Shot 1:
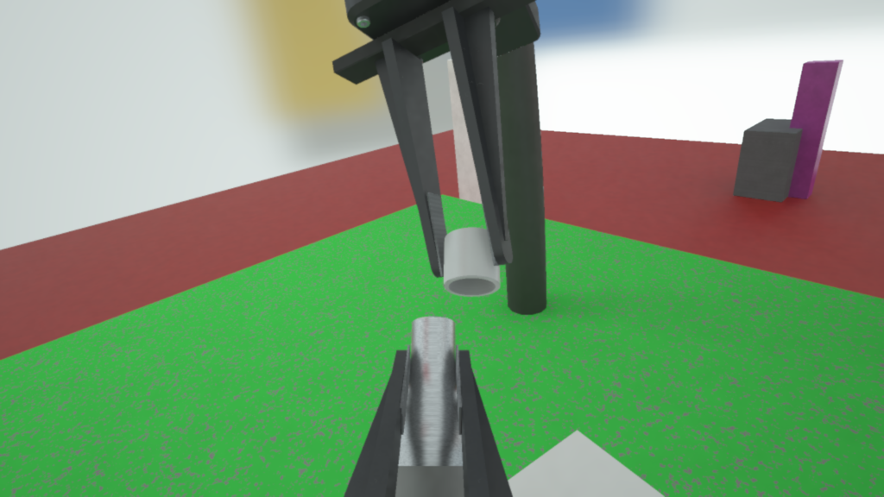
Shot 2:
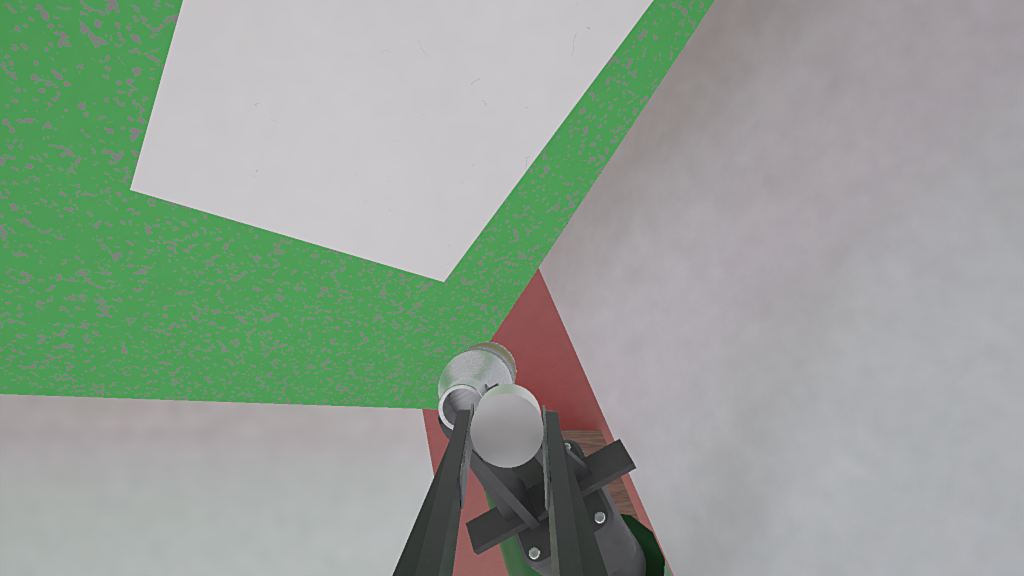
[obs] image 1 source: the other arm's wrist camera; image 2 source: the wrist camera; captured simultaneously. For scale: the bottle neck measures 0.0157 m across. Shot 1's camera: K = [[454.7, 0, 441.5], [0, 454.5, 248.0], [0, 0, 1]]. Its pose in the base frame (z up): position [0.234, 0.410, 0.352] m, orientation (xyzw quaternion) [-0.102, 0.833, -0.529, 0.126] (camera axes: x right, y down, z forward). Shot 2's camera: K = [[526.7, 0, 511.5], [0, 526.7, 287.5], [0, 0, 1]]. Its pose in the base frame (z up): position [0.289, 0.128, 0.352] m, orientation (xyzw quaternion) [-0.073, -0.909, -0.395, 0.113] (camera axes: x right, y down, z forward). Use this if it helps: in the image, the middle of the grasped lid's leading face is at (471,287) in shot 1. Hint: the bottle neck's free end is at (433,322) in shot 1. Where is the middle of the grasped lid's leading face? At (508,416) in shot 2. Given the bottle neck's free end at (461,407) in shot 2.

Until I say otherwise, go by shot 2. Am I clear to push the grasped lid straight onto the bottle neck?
No. Shift the grasped lid 16 mm to the left and 1 mm toward the top of the picture. Then slide it straight on.
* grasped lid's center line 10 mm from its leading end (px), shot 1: (471,261)
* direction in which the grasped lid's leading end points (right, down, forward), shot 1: [-0.02, 0.90, -0.44]
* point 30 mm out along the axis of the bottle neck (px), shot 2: (447,428)
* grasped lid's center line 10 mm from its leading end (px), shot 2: (507,423)
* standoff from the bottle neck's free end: 11 mm
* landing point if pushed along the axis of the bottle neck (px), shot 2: (509,409)
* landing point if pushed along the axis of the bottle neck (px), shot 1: (472,315)
